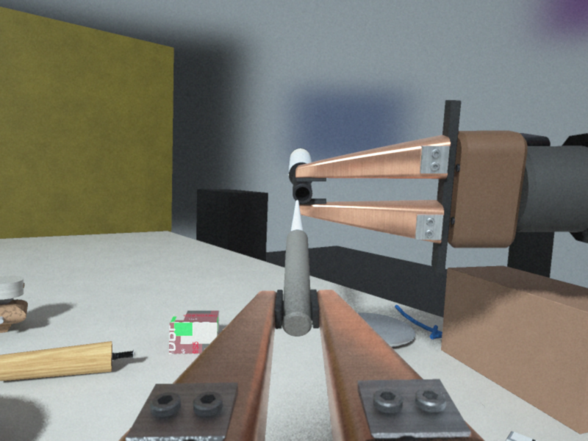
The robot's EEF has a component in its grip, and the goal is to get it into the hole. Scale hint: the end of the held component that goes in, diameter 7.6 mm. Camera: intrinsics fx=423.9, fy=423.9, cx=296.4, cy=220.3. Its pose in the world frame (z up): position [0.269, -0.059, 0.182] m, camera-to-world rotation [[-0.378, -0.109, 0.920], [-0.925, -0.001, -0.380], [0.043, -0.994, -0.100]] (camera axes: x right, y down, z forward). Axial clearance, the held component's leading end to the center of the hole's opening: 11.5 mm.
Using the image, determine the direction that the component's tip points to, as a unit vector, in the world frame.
[0.89, -0.35, 0.31]

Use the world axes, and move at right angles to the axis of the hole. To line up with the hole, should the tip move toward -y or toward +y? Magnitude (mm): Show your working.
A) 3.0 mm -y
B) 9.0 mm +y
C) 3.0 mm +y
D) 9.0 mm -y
Move to the right ≈ 3.5 mm, along [-0.38, -0.93, 0.04]
Move toward the bottom of the picture ≈ -2.1 mm, along [0.17, -0.11, -0.98]
y: 3.5 × -0.93 + -2.1 × -0.11 = -3.0 mm
=> A

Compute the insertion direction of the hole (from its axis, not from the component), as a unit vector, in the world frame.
[0.91, -0.36, 0.20]

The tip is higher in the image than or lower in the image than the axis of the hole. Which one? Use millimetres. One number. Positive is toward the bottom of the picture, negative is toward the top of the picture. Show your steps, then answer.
Tip at (297, 201), hole at (302, 193)
Gap along the axis ≈ 11.5 mm
Pushed straight in, it lands at (297, 197)
Its miss has a component of 3.1 px toward the bottom of the picture
Scale that way ≈ 1.5 px/mm
Offset = 3.1 / 1.5 = 2.1 mm
=> 2.1

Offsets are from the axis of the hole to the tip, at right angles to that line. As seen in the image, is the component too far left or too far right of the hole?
Too far left

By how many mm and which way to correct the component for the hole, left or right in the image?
3.5 mm right

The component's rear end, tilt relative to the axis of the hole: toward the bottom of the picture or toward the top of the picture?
down

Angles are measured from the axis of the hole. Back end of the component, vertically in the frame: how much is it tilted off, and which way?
6°, down

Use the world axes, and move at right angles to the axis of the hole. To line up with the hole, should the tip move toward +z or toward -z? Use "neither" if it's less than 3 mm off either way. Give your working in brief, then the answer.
Move to the right ≈ 3.5 mm, along [-0.38, -0.93, 0.04]
Move toward the bottom of the picture ≈ -2.1 mm, along [0.17, -0.11, -0.98]
z: 3.5 × 0.04 + -2.1 × -0.98 = 2.2 mm
=> neither

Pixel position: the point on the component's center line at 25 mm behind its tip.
(297, 217)

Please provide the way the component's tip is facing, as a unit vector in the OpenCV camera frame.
[0.00, -0.40, 0.92]

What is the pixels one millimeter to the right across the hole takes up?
1.5
